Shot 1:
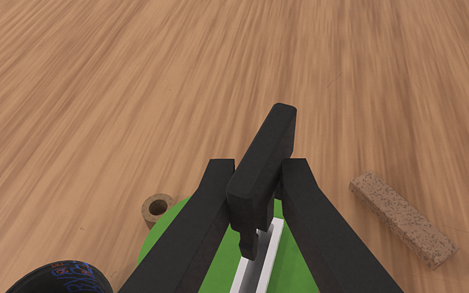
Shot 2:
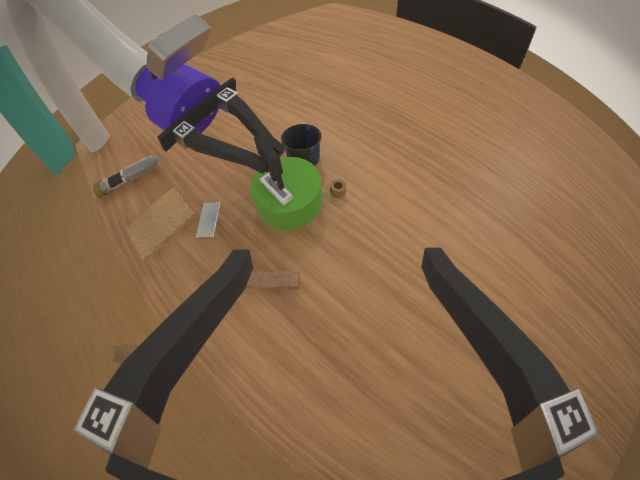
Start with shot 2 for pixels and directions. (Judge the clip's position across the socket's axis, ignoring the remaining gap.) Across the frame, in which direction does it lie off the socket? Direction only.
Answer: right
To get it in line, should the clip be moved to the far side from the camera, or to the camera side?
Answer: To the far side from the camera, 6.6 mm.
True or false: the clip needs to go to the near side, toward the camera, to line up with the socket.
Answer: False
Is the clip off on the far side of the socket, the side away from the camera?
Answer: No
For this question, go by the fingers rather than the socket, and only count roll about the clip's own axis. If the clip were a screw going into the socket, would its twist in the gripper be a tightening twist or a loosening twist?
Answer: It would be a tightening twist of 23 degrees.
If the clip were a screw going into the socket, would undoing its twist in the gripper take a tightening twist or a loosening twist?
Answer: It would take a loosening twist of 23 degrees.
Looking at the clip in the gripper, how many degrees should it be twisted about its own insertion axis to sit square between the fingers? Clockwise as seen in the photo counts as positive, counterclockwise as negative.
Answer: -23°
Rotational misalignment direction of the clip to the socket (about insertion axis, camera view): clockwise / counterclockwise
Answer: clockwise
